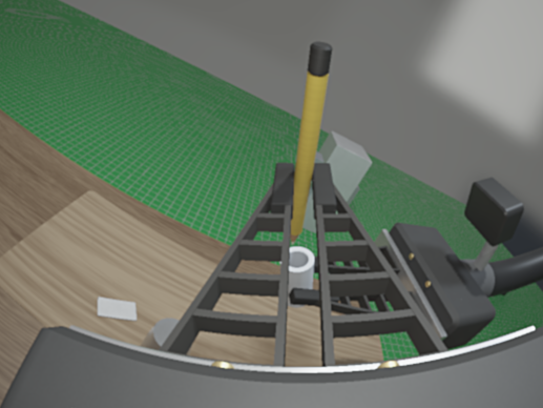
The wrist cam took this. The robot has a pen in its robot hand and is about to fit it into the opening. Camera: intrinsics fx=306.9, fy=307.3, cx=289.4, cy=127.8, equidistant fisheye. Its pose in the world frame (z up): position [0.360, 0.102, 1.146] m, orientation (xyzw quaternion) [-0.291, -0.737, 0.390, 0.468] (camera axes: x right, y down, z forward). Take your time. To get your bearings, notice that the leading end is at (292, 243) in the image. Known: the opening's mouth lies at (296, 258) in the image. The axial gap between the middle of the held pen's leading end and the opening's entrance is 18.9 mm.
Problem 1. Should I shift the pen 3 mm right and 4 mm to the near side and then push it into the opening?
No. That move goes the wrong way. Swing the pen's back end 6 degrees left and 8 degrees to the far side, pivoting on its leading end. Shift the pen 3 mm right and 4 mm to the far side. Then guide it straight in.
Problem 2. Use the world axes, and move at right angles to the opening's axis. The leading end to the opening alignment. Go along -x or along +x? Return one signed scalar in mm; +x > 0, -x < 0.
-4
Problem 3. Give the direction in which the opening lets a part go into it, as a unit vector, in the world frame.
[-0.32, 0.37, -0.88]
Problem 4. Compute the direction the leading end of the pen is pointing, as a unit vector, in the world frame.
[-0.40, 0.21, -0.89]
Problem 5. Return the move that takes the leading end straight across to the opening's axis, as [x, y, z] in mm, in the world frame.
[-4.4, 0.4, 1.7]
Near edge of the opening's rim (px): (296, 267)
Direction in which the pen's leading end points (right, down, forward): [-0.09, 0.84, 0.53]
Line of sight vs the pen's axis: 37 degrees
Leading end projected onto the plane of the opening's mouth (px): (292, 263)
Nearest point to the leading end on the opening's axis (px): (297, 239)
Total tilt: 10 degrees
